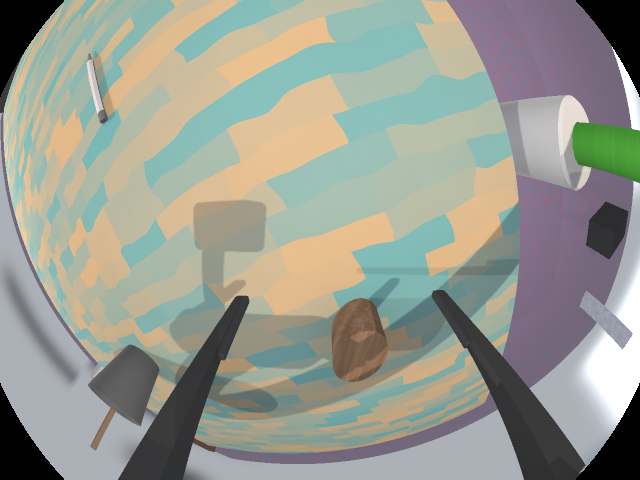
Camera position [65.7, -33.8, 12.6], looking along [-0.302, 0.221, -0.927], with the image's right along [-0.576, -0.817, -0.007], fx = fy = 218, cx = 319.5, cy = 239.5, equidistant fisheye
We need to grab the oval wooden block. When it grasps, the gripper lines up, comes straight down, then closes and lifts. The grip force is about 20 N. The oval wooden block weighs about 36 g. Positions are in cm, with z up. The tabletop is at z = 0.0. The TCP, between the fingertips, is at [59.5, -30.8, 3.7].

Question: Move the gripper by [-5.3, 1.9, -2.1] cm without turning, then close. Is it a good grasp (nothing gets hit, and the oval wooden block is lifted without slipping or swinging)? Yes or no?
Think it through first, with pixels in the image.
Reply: Open fingertips: [289, 339] and [419, 332]
Their height above the table: 1.6 cm
Way in: clear.
The fingers overlap it by 1.7 cm from their tips.
Width at the pads: 3.6 cm
Once gripped, the pads press on it about 5° from head-on.
Weight: about 36 g
Center of mass: [357, 342], 0.4 cm horizontally from the middle of where it's gripped
The pads can hold that.
Answer: Yes

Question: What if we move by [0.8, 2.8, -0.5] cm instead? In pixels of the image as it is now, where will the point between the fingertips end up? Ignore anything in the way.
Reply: [291, 306]
